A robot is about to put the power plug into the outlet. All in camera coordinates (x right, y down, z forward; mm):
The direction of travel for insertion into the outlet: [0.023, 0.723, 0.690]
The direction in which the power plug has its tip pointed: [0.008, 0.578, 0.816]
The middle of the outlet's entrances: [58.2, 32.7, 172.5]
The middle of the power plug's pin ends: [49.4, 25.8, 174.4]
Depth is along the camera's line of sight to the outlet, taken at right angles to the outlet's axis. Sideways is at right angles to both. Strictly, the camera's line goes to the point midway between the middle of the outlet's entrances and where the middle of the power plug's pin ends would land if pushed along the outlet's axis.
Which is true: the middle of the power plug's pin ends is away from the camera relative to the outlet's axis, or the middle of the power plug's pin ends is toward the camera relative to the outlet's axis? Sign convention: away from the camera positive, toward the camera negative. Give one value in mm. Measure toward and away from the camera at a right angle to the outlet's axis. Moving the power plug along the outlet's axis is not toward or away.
2

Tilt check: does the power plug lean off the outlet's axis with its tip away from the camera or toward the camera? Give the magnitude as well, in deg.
10 degrees away

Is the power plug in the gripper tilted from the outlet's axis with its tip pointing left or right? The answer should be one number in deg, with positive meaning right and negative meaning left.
-5

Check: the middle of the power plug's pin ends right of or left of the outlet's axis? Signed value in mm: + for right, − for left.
-11
